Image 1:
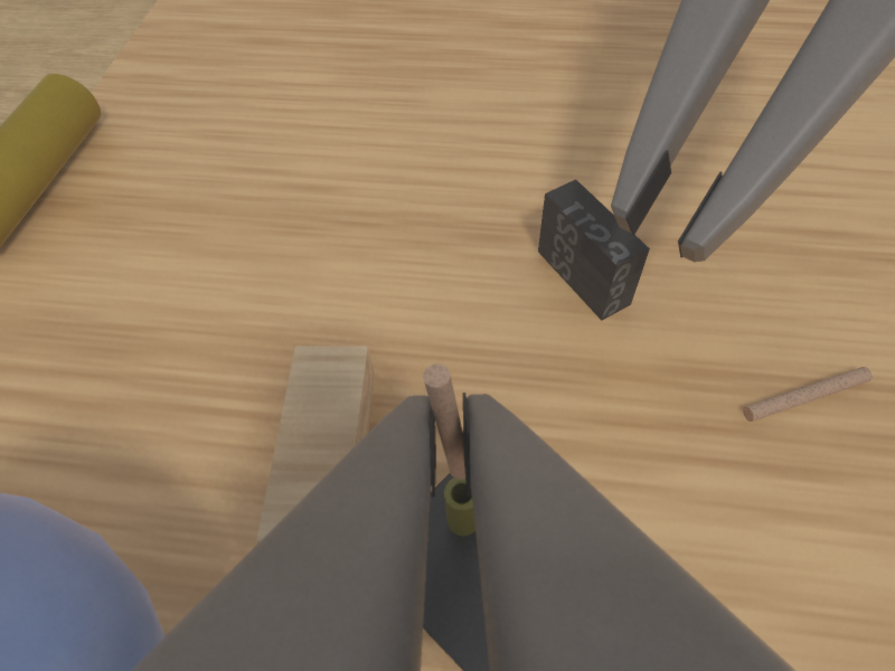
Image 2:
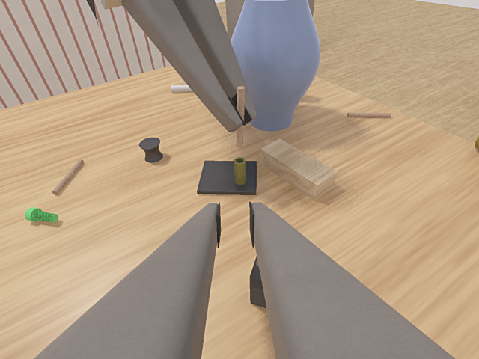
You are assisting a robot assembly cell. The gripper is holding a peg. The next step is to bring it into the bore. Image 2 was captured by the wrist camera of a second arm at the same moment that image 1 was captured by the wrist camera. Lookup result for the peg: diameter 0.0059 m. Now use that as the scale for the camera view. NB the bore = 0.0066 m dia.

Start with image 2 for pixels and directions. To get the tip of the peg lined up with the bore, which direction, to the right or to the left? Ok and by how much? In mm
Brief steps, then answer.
Lower end at [239, 145], bore at [239, 160]
Gap along the axis ≈ 16.8 mm
Pushed straight in, it lands at [240, 160]
Its miss has a component of 0.5 px to the right
Scale that way ≈ 1.1 px/mm
Offset = 0.5 / 1.1 = 0.5 mm
Answer: Left, 0.5 mm

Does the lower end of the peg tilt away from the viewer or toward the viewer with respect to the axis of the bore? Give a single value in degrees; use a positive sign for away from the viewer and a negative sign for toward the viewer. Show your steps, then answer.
If it were straight, the peg would be seen about 55° from end-on
It's seen about 58° from end-on
Its top leans 58 - 55 = 3° away from the viewer, so its lower end points toward the viewer
Answer: -3

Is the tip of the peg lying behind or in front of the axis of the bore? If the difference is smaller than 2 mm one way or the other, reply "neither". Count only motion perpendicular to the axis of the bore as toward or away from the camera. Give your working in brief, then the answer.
Image 2: lower end at [239, 145], bore at [239, 160]
Image 1: lower end at [460, 469], bore at [461, 492]
Let g be the gap along the axis, d the offset away from image 2's camera, and s the offset to the right in image 2
s ≈ 0.5 mm
In image 2 it looks 13.0 mm out along the axis: 0.79 g + 0.61 d = 13.0
In image 1 it looks 6.5 mm out along the axis: 0.35 g - 0.7 d + 0.62 s = 6.5
Solving: g = 16.8 mm, d = -0.4 mm
Answer: neither

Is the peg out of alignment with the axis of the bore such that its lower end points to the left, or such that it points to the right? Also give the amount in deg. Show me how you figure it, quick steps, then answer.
Lower end at [239, 145]
50 mm back along its center line: [241, 89]
If it were straight, that would be at [236, 90]
The difference has a component of 4.3 px to the right
At about 1.32 px/mm, that's 4.3 / 1.32 = 3.3 mm
Its top leans asin(3.3 / 50) = 4° that way, so its lower end points to the left
Answer: Left, 4°
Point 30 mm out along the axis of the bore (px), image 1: [459, 452]
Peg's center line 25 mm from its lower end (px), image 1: [450, 429]
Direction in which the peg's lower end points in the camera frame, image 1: [0.12, 0.56, 0.82]
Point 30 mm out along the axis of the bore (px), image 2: [238, 132]
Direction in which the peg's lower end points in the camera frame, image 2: [-0.01, 0.77, 0.64]
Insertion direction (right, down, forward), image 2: [0.05, 0.74, 0.67]
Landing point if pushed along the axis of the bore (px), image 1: [461, 490]

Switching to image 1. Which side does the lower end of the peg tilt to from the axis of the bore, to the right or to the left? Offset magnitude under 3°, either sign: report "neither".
Right

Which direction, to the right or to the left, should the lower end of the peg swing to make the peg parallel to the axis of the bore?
Left
